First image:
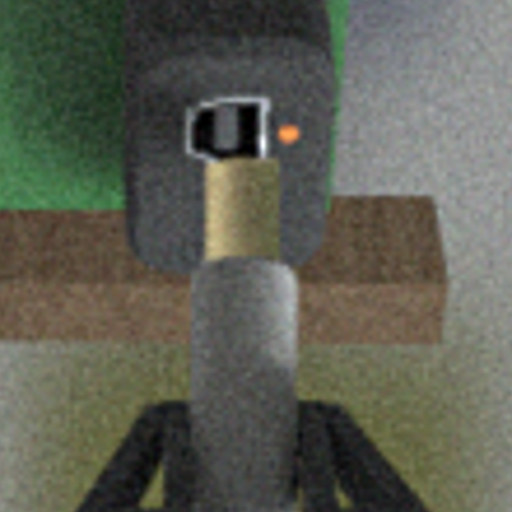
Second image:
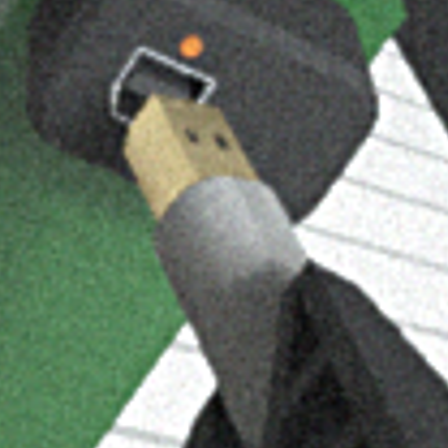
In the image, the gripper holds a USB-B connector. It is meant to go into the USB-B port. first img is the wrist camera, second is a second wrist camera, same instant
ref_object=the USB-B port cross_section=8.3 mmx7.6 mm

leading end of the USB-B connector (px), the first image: x=241, y=175
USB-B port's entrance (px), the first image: x=226, y=131
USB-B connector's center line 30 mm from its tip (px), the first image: x=242, y=445
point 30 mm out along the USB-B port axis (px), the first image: x=235, y=332
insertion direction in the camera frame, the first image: [0.01, -0.68, 0.73]
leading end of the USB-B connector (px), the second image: x=165, y=126
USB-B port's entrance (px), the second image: x=157, y=95
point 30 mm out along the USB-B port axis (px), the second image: x=178, y=293
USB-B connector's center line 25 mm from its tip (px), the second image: x=268, y=327
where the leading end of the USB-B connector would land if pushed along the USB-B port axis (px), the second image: x=161, y=83
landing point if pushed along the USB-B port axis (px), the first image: x=239, y=128
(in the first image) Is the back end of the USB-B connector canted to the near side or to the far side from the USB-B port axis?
far side
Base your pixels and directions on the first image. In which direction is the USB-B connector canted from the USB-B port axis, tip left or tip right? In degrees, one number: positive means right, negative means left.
2
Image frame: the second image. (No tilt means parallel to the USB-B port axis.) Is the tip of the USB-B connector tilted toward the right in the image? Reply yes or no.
no
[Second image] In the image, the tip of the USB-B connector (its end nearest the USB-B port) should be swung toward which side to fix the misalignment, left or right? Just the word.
right
